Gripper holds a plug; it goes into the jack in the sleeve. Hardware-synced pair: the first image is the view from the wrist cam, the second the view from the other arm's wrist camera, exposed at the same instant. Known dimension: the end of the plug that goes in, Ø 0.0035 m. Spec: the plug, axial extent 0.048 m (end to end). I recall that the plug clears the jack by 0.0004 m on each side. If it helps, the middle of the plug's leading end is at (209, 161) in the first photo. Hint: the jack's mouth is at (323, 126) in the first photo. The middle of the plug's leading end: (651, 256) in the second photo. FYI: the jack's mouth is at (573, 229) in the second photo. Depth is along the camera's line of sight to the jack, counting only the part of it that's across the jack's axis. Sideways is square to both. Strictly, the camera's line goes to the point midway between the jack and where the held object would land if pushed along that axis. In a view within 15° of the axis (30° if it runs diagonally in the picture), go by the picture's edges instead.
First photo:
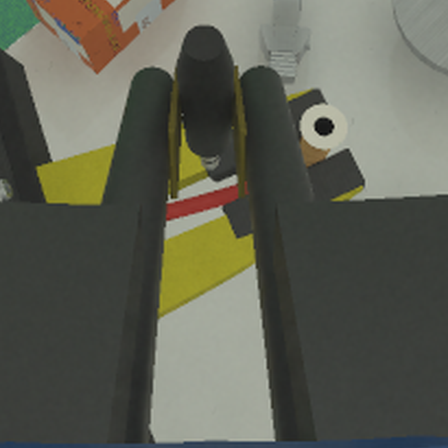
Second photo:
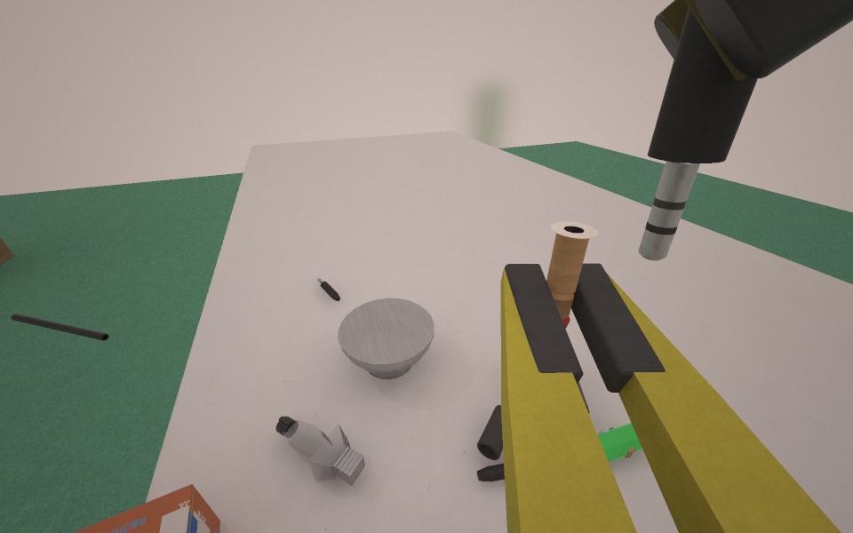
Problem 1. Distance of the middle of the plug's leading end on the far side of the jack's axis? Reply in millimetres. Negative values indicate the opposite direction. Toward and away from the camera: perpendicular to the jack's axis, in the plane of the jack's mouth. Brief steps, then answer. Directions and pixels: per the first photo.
The first photo: tip at (209, 161), jack at (323, 126)
The second photo: tip at (651, 256), jack at (573, 229)
Let g be the gap along the axis, d the offset away from the first photo's camera, and s the offset to the right in the first photo
s ≈ -20.0 mm
In the first photo it looks -15.2 mm out along the axis: 0.37 g + 0.91 d + 0.18 s = -15.2
In the second photo it looks -2.1 mm out along the axis: 0.94 g + 0.07 d + 0.34 s = -2.1
Solving: g = 6.1 mm, d = -15.2 mm
=> -15.2
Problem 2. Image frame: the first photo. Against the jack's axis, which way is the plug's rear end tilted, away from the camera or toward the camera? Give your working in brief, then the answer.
Tip at (209, 161)
30 mm back along its center line: (206, 98)
If it were straight, that would be at (209, 104)
The difference has a component of 5.2 px away from the camera
At about 6.29 px/mm, that's 5.2 / 6.29 = 0.8 mm
Its rear end leans asin(0.8 / 30) = 2° that way, so its tip points toward the camera
=> Away
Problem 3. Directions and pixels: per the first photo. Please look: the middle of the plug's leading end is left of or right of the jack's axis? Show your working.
Tip at (209, 161), jack at (323, 126)
Gap along the axis ≈ 6.2 mm
Pushed straight in, it lands at (209, 170)
Its miss has a component of 99.2 px left
Scale that way ≈ 4.97 px/mm
Offset = 99.2 / 4.97 = 20.0 mm
=> Left
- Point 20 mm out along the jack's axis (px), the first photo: (341, 89)
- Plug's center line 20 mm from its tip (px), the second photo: (702, 102)
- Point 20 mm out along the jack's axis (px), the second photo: (596, 132)
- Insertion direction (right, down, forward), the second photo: [0.00, 0.88, 0.48]
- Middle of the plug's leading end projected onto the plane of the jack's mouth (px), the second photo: (637, 292)
